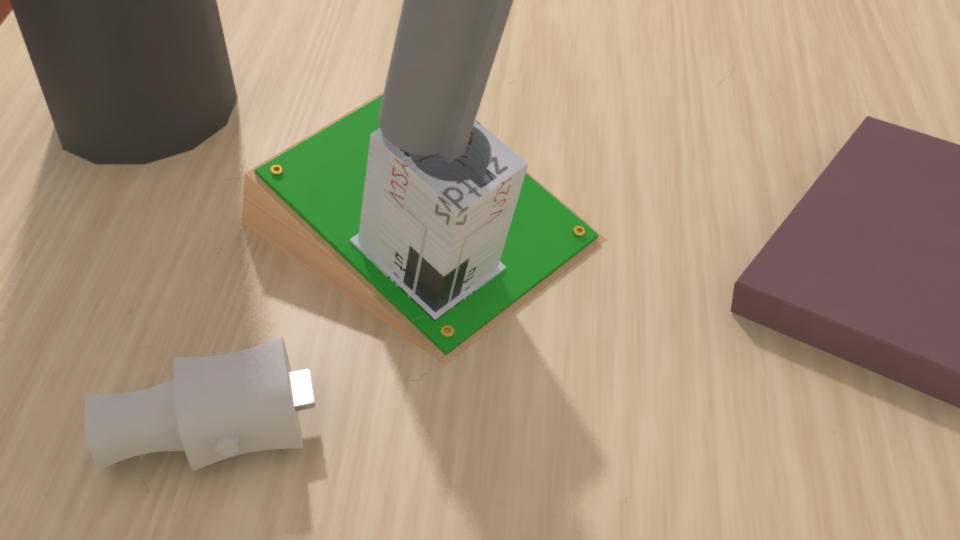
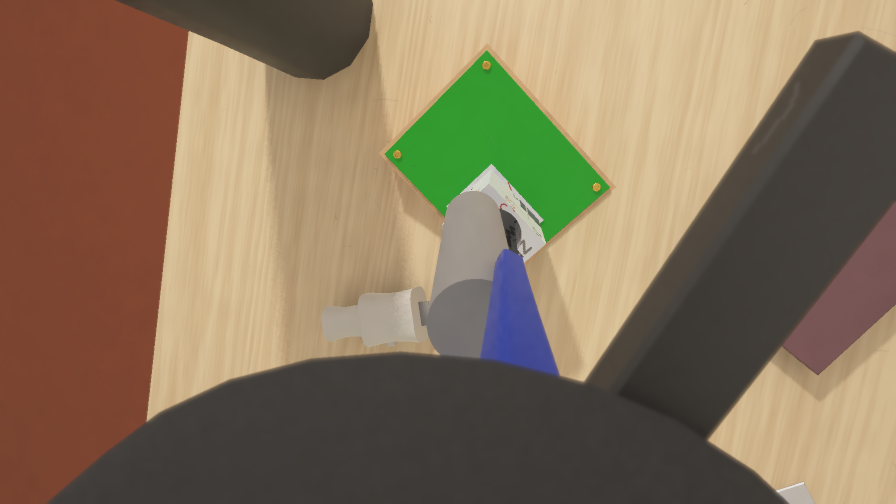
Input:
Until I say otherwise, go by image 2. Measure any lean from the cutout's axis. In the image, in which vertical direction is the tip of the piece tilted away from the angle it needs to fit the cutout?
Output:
Up

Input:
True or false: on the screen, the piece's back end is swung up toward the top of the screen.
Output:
False

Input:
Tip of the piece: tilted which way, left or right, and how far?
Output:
3.2° to the left

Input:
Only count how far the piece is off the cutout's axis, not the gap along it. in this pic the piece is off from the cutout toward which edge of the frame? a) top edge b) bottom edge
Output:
a

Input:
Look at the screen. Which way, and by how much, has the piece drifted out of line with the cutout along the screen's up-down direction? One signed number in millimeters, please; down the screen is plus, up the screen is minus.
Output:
-9 mm

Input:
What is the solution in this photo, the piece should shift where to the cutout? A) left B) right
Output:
B

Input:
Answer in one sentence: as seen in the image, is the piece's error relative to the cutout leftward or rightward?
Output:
Its error is leftward.

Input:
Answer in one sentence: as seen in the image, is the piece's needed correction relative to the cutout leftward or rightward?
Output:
Its needed correction is rightward.
